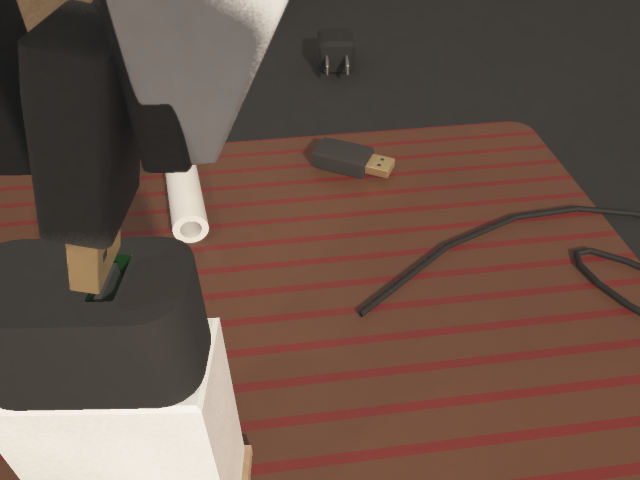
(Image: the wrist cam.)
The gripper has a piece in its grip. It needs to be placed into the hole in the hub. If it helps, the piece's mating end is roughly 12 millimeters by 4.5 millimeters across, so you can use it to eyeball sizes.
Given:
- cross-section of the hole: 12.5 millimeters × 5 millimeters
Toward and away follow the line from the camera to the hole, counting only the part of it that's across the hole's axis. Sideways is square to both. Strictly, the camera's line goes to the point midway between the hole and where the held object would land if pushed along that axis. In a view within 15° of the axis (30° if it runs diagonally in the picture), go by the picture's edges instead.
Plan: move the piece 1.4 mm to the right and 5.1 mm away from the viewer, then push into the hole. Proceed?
Not yet. Swing the piece's tail end 12° to the left and 8° away from the viewer, pivoting on its tip. Then make that move, and push it straight in.
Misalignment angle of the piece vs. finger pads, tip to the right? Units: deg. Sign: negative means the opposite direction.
-14
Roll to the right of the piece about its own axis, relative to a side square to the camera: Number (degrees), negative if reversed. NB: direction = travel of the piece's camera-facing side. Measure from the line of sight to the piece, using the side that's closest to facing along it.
-19
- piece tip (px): [96, 267]
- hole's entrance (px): [109, 276]
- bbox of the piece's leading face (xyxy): [69, 241, 120, 295]
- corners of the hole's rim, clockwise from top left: [106, 254], [132, 254], [112, 301], [83, 302]
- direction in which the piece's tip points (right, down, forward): [-0.24, 0.74, 0.63]
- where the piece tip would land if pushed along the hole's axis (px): [107, 296]
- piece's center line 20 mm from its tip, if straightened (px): [56, 160]
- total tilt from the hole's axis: 14°
